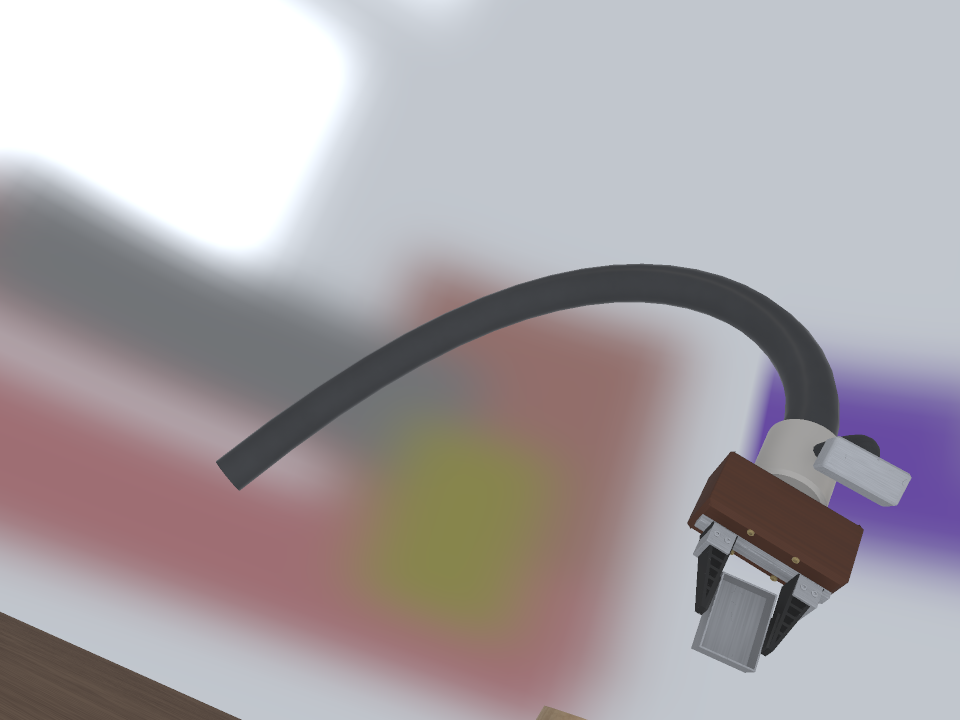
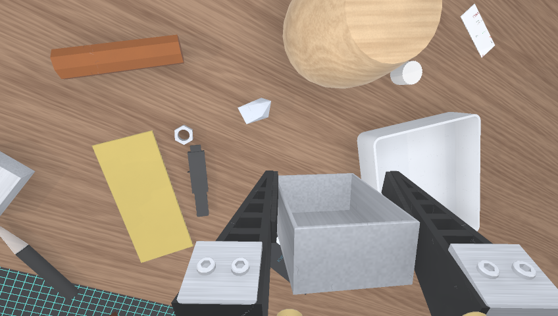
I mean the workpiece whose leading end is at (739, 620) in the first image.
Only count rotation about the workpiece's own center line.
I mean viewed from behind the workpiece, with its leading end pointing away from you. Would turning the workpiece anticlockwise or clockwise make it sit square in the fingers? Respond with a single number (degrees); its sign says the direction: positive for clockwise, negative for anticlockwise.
-9

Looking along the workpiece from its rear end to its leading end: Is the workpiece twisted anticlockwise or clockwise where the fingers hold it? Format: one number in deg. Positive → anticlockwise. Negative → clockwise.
-9

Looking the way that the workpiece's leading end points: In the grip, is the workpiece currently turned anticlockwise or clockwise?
Clockwise

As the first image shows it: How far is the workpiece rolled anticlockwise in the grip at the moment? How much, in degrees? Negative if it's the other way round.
9
